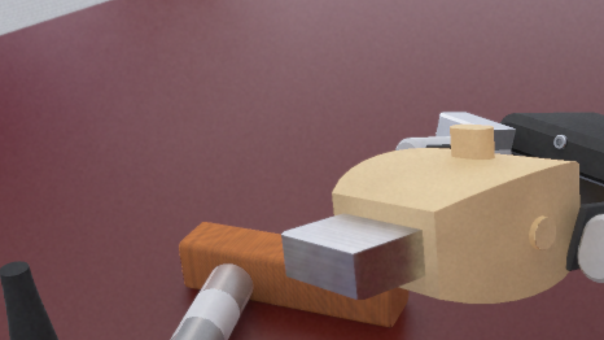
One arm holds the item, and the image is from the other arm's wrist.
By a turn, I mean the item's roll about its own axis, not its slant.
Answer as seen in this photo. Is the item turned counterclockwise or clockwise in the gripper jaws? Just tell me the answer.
counterclockwise

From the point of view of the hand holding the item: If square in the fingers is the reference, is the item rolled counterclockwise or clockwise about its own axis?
clockwise

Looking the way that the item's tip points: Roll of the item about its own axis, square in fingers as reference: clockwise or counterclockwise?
clockwise

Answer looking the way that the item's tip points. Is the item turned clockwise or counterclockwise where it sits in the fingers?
clockwise
